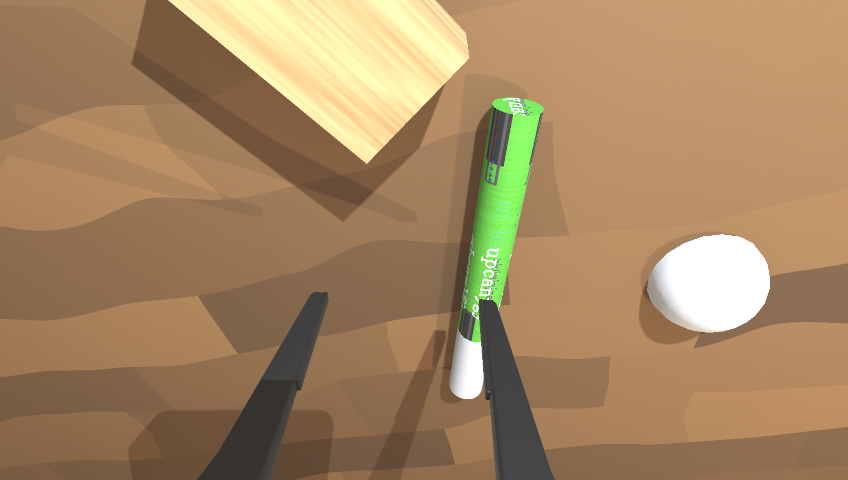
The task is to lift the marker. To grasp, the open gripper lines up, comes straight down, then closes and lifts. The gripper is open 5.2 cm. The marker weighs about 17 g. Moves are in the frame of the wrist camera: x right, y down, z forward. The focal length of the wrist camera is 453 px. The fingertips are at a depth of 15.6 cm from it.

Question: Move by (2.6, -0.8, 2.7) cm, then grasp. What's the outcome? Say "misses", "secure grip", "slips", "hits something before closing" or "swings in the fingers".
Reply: secure grip
